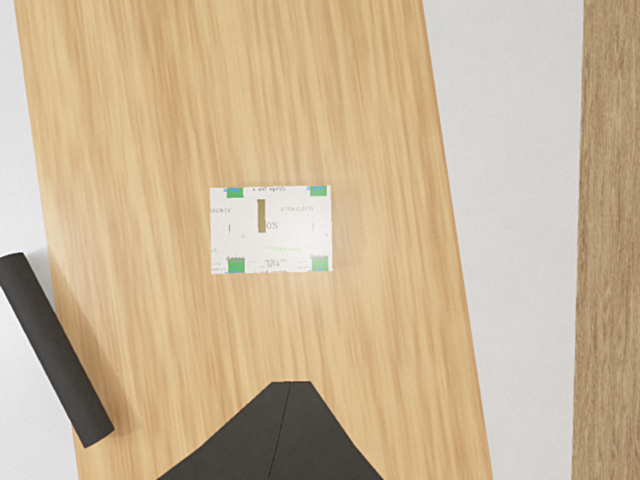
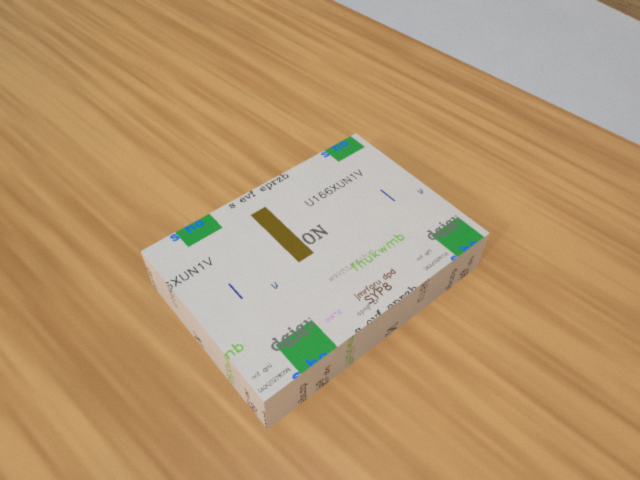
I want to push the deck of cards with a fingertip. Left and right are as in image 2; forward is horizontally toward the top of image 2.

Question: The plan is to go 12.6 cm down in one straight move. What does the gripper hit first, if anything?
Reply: Nothing
